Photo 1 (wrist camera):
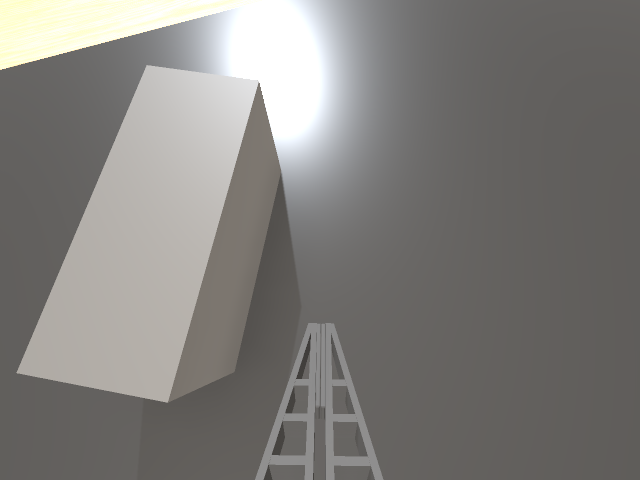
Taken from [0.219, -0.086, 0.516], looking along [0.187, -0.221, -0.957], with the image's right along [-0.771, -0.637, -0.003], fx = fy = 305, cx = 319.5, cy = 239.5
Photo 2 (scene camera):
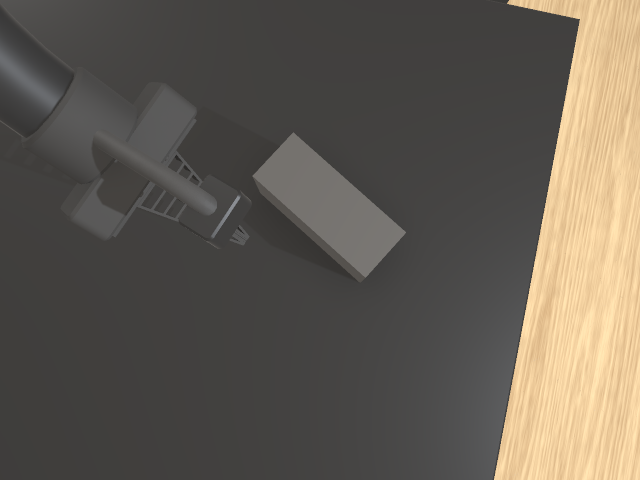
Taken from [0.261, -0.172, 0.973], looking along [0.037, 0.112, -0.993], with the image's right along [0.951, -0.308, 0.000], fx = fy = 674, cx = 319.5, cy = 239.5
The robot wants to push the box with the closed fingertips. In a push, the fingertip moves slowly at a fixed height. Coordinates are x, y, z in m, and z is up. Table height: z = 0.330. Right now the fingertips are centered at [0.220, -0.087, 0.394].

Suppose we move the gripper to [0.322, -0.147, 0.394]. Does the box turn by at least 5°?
Yes.
